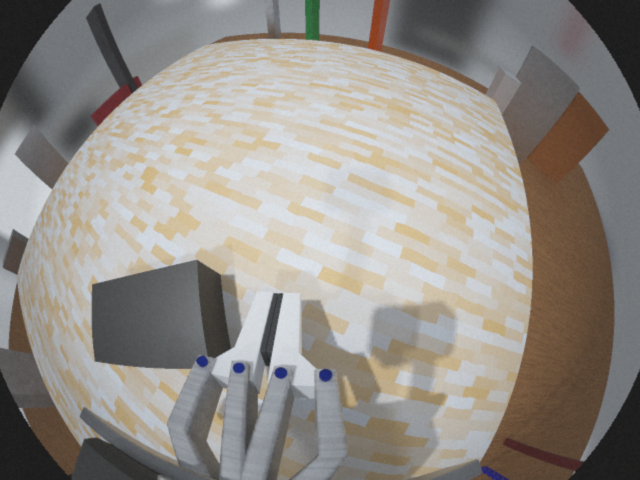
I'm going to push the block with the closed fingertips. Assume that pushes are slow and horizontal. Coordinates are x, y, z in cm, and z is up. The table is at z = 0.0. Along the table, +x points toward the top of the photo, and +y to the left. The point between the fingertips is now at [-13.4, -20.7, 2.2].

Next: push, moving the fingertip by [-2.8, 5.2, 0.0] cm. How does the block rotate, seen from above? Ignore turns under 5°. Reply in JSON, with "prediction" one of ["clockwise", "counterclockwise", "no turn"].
{"prediction": "clockwise"}

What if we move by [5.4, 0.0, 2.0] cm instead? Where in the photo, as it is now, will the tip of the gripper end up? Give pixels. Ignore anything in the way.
[280, 191]

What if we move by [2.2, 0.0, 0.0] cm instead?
[281, 260]
